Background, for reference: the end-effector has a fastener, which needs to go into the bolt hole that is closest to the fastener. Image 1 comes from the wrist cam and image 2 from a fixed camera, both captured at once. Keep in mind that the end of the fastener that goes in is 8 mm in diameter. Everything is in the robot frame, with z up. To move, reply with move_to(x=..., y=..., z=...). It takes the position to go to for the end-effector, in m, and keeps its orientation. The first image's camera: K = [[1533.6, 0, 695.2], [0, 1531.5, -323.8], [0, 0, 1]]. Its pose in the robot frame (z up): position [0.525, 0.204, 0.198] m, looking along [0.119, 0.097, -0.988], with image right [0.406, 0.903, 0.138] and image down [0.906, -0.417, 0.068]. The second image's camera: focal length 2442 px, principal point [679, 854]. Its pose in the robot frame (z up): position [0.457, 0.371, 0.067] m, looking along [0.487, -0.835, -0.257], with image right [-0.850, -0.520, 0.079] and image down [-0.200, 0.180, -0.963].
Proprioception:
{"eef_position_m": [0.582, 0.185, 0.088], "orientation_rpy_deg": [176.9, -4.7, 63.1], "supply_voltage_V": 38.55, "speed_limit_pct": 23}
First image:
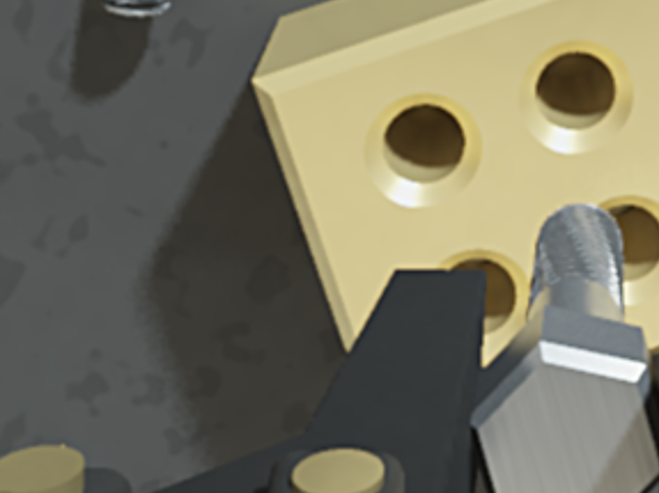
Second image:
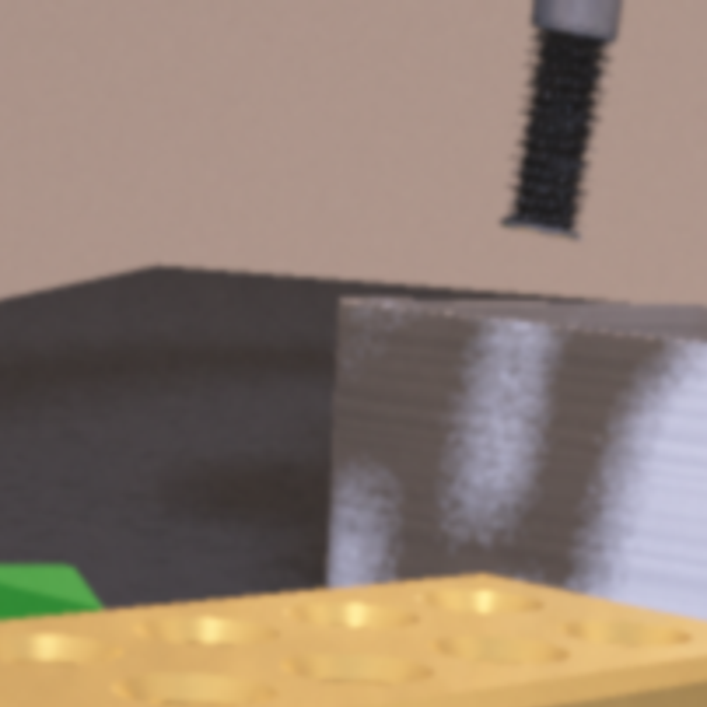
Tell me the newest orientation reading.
[176.9, -4.7, 63.1]
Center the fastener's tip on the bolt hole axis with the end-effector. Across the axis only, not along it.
move_to(x=0.582, y=0.187, z=0.088)
